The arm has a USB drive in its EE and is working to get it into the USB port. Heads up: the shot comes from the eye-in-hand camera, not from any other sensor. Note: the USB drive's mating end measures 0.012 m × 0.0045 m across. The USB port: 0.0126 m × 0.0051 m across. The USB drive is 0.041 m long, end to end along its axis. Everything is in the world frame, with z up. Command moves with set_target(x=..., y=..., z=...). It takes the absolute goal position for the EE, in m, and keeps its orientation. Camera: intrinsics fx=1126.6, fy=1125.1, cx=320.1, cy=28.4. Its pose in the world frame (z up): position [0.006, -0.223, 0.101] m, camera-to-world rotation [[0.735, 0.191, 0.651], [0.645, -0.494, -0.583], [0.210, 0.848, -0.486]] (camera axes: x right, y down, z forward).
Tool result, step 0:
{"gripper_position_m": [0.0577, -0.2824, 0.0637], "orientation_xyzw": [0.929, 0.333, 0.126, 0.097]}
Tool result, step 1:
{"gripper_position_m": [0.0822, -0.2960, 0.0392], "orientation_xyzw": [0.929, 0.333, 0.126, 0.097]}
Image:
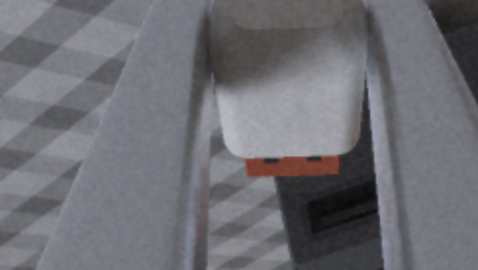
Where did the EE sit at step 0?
[0.0577, -0.2824, 0.0637]

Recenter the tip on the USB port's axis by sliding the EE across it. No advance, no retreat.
set_target(x=0.0817, y=-0.2969, z=0.0382)

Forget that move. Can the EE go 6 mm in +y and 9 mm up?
set_target(x=0.0822, y=-0.2900, z=0.0482)
